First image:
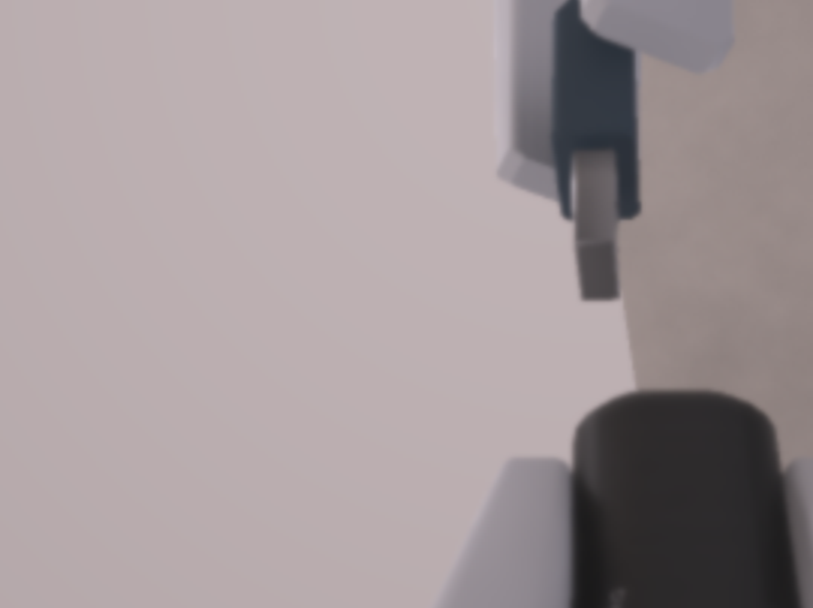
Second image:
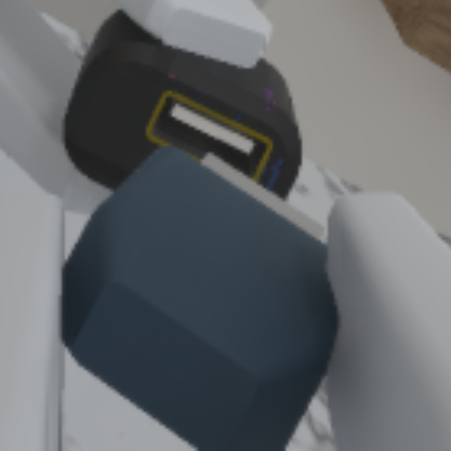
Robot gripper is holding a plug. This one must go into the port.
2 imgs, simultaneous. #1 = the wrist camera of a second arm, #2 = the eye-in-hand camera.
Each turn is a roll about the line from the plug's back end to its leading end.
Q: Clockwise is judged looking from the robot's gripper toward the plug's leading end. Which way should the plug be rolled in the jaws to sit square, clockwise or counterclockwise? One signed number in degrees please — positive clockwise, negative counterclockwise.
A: -29

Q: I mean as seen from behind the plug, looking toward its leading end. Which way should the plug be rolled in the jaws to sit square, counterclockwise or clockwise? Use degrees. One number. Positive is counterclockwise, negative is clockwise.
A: 29

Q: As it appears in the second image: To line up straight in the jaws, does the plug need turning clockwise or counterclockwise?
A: Counterclockwise

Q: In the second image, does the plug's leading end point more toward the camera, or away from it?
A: Away
